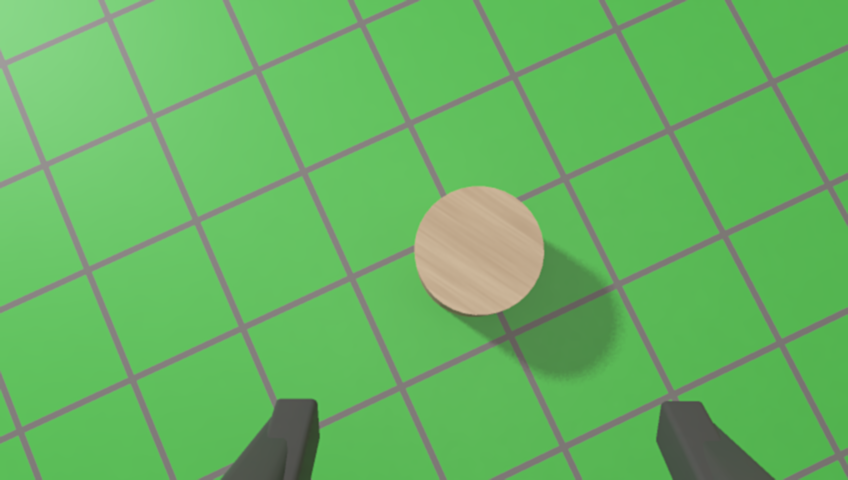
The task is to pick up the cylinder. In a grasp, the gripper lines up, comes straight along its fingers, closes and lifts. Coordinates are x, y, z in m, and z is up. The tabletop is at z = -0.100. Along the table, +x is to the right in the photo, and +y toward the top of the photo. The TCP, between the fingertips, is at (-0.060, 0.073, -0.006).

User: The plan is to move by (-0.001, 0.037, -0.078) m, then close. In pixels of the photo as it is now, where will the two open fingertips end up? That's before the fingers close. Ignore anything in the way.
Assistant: (358, 254) and (565, 255)

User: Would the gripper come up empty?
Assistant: No.
